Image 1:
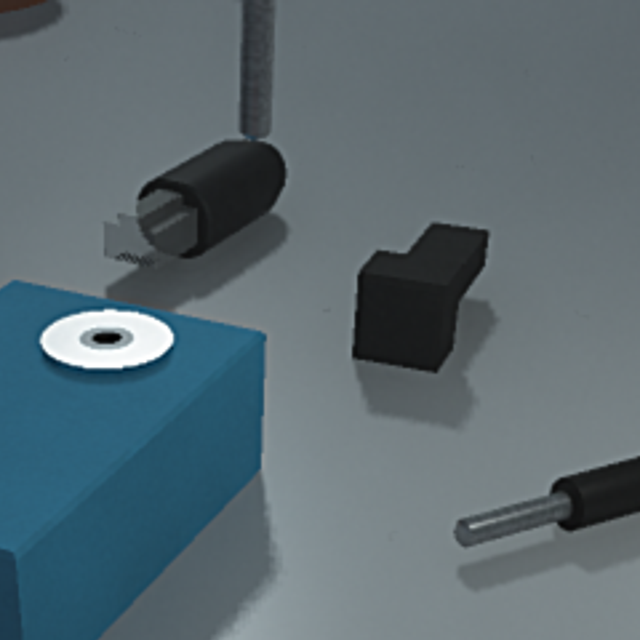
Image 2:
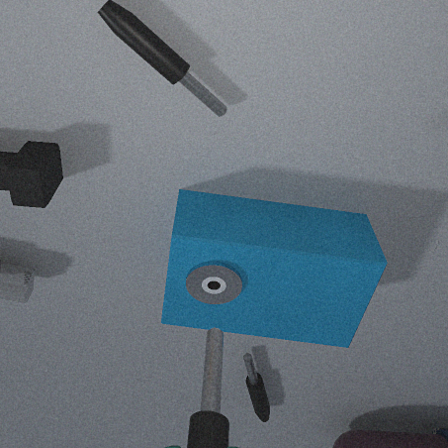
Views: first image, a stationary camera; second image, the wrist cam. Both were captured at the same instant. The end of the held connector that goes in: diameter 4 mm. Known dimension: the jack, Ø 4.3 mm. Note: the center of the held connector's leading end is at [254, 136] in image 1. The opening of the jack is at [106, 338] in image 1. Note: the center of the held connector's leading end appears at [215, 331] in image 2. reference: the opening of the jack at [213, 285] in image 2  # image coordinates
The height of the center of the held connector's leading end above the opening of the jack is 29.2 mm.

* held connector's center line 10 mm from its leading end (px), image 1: [257, 46]
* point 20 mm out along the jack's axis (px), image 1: [101, 190]
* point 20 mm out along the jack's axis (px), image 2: [211, 347]
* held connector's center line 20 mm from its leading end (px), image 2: [208, 434]
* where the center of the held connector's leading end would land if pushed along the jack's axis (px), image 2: [218, 236]
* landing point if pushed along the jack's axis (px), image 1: [248, 363]

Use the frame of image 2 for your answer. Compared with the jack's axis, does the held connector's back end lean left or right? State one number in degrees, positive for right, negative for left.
-2

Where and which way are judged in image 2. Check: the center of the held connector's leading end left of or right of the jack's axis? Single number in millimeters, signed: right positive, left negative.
0.8

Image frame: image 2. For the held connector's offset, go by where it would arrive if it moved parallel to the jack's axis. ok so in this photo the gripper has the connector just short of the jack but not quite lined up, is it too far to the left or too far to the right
too far to the right

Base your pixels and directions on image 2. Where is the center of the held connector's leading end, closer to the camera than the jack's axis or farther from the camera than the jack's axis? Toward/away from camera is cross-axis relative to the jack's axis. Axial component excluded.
closer
